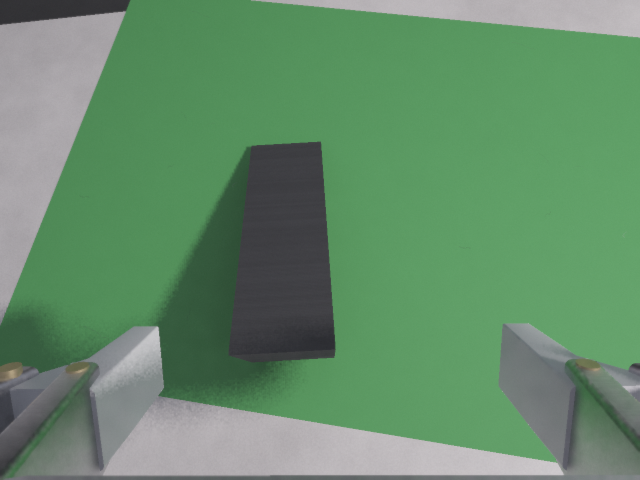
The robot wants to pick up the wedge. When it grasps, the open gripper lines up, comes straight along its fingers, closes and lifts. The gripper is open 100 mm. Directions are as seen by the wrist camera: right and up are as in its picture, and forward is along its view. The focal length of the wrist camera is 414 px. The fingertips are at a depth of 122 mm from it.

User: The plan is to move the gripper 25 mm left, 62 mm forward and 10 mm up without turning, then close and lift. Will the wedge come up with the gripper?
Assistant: Yes
